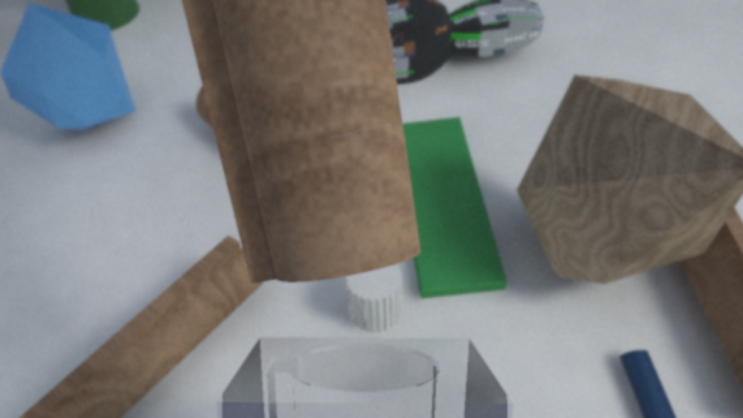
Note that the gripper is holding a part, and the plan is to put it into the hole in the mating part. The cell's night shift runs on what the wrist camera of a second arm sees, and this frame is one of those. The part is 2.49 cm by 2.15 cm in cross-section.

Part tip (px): (347, 263)
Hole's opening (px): (363, 364)
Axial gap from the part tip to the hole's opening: 16.0 mm
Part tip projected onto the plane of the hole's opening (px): (348, 366)
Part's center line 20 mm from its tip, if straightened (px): (346, 114)
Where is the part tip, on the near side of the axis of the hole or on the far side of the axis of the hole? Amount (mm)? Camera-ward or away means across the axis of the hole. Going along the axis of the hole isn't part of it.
0.9 mm to the near side
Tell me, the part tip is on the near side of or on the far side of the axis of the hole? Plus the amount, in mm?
0.9 mm to the near side
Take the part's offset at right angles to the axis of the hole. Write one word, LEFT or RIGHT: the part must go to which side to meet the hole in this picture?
RIGHT
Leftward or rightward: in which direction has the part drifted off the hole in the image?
Leftward
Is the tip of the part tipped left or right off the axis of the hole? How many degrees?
10 deg right
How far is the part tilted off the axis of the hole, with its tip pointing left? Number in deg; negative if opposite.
-10
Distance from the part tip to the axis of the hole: 2.6 mm
